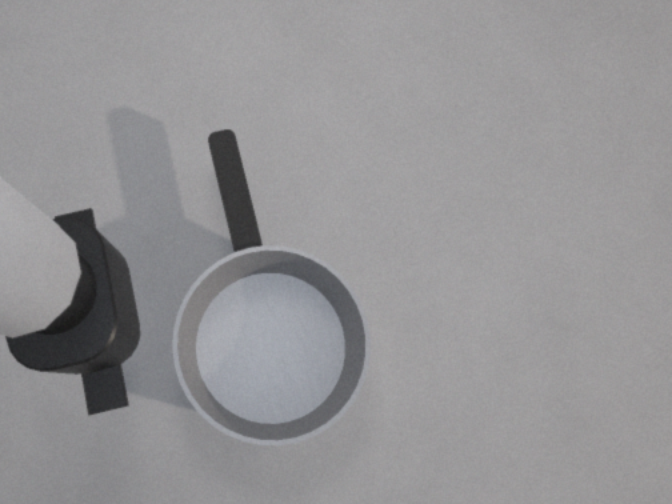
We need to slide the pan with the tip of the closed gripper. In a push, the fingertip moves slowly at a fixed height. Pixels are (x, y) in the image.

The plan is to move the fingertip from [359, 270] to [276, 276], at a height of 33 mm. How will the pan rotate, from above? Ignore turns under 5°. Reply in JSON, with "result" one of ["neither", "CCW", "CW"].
{"result": "CCW"}
